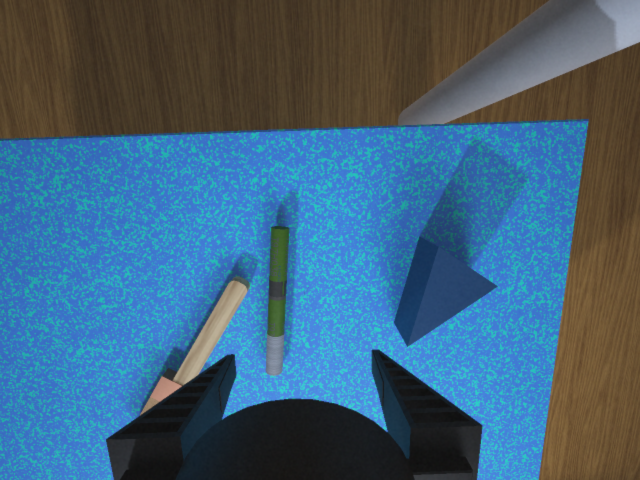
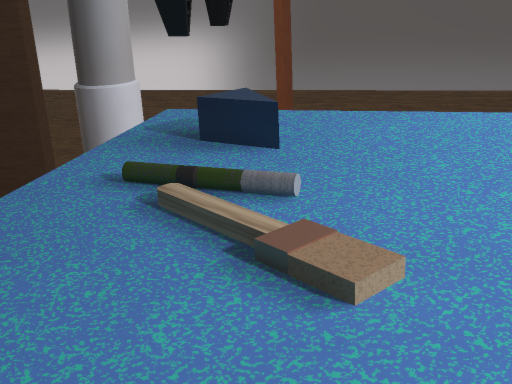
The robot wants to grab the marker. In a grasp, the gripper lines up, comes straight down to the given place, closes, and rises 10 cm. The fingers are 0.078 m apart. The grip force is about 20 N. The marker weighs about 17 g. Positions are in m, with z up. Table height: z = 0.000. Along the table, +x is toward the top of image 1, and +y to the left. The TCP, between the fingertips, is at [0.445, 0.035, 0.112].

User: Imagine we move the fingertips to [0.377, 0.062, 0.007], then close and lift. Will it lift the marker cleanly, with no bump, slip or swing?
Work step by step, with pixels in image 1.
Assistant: Open fingertips: [239, 362] and [320, 359]
Their height above the table: 0.007 m
Way in: clear.
The fingers overlap it by 0.009 m from their tips.
Width at the pads: 0.016 m
Once gripped, the pads press on it head-on.
Weight: about 17 g
Center of mass: [277, 303], 0.060 m horizontally from the middle of where it's gripped
The pads can hold that.
Answer: Yes.

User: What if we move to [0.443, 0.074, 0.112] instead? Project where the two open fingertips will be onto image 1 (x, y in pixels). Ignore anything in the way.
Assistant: [168, 370] and [304, 365]

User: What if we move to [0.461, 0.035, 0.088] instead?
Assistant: [244, 319] and [365, 315]
